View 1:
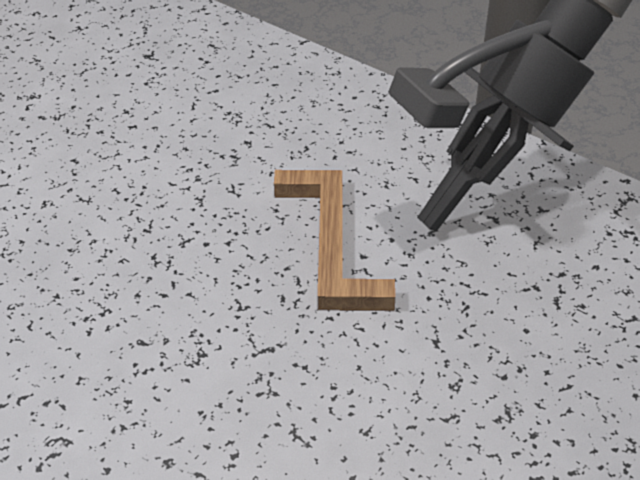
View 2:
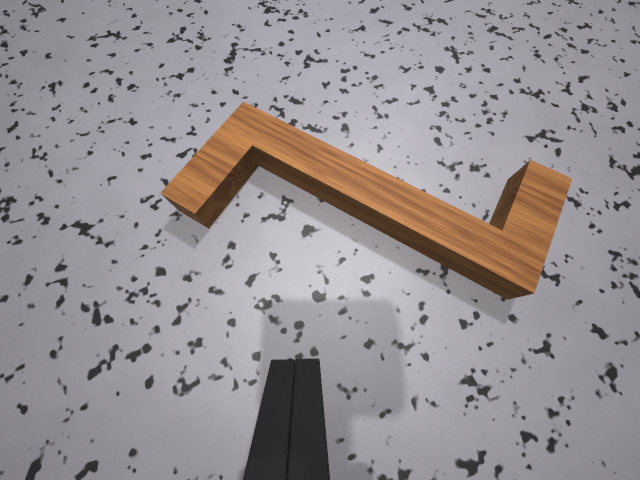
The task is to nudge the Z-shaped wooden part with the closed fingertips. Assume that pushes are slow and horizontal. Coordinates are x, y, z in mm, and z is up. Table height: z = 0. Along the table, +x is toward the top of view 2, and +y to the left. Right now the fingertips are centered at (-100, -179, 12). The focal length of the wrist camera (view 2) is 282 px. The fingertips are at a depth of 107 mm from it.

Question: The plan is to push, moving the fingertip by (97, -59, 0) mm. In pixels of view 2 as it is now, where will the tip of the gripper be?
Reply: (419, 158)

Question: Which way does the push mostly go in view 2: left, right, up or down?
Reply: up

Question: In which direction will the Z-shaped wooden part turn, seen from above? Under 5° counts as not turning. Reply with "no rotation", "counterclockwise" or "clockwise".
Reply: counterclockwise

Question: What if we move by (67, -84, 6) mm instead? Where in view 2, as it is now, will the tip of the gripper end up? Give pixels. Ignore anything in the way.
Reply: (486, 207)
